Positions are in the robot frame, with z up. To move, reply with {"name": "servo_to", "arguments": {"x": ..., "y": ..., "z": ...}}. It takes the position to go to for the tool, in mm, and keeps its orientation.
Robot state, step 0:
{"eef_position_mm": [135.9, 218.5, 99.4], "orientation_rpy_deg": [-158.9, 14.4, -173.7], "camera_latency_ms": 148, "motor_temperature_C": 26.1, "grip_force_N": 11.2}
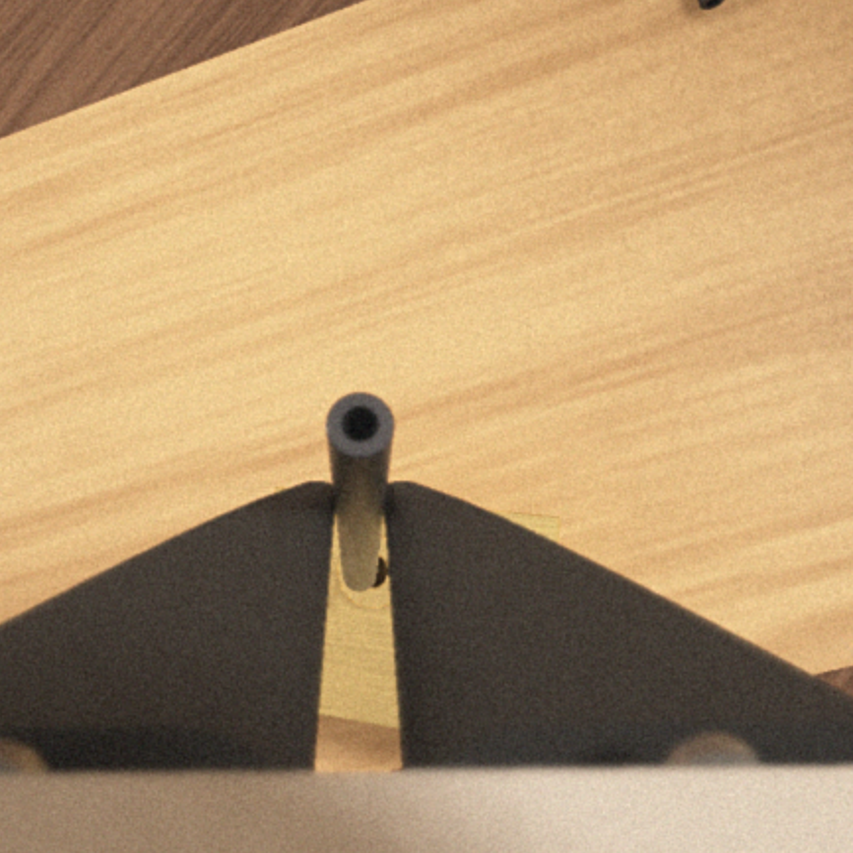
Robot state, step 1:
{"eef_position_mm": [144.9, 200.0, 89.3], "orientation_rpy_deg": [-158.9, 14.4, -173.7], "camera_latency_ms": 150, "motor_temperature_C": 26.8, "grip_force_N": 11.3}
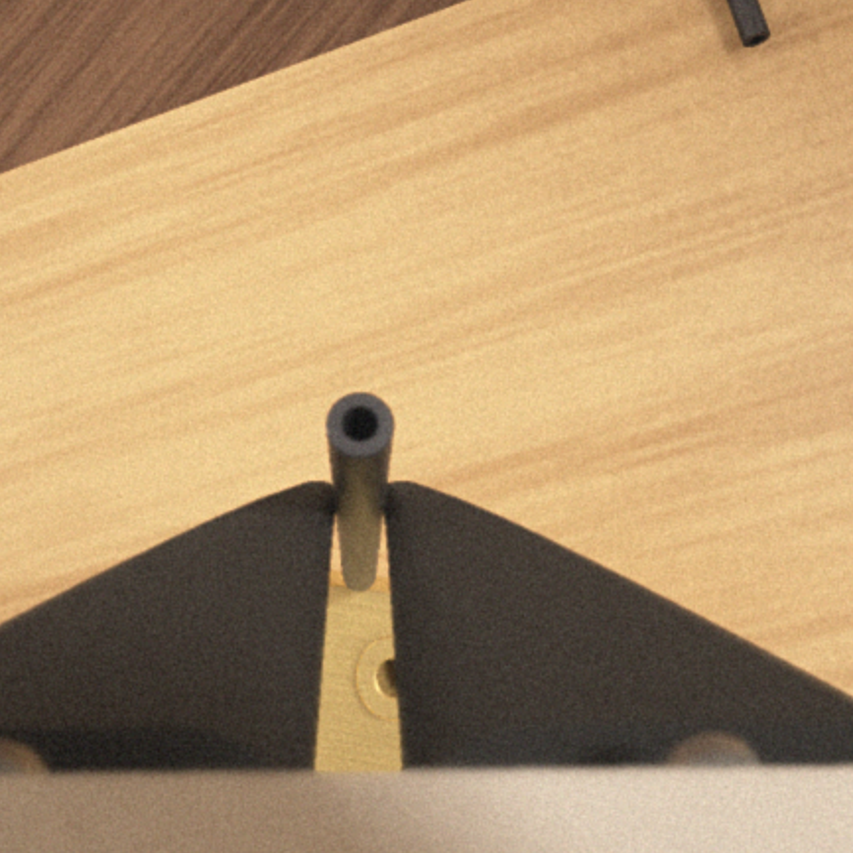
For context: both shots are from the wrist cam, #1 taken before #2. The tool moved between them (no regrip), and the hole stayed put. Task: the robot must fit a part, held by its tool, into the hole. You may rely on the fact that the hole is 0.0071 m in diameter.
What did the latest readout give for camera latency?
150 ms

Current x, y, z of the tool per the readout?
[144.9, 200.0, 89.3]

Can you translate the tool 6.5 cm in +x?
{"name": "servo_to", "arguments": {"x": 209.9, "y": 200.0, "z": 89.3}}

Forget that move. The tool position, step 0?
[135.9, 218.5, 99.4]
